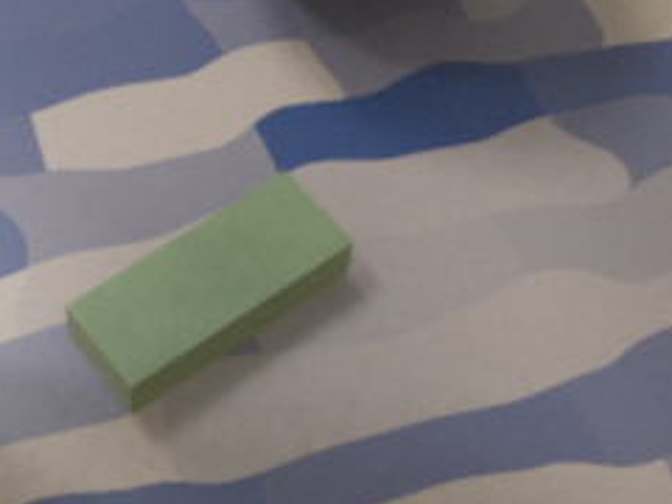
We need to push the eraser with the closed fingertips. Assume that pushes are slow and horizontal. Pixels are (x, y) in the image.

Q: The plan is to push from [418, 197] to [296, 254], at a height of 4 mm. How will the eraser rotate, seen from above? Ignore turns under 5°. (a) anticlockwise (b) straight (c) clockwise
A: b

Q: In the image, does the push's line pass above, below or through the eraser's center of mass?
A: Through it

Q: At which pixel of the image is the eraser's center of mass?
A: [210, 289]

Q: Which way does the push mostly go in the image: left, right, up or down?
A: left
